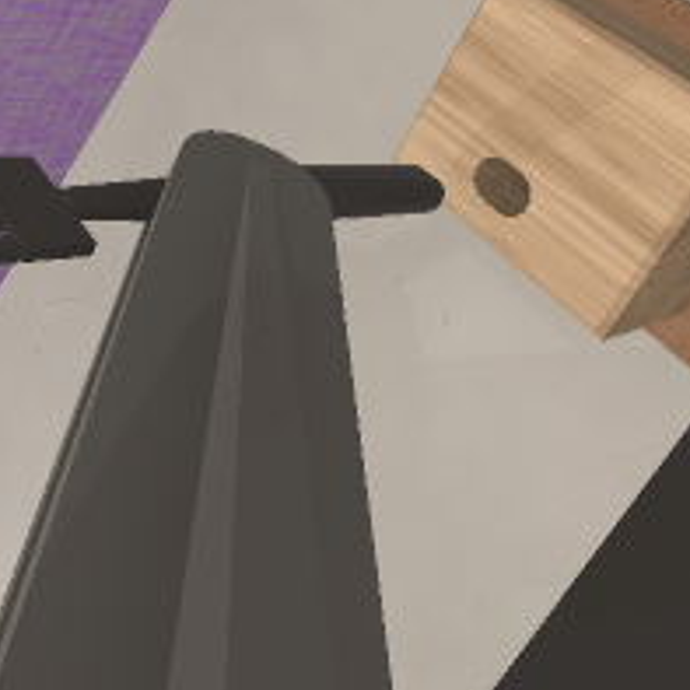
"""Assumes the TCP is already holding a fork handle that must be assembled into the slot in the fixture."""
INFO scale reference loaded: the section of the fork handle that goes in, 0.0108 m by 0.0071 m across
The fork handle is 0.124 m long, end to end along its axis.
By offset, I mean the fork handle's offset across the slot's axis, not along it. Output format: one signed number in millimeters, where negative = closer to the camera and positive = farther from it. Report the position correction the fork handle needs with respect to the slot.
-13.5
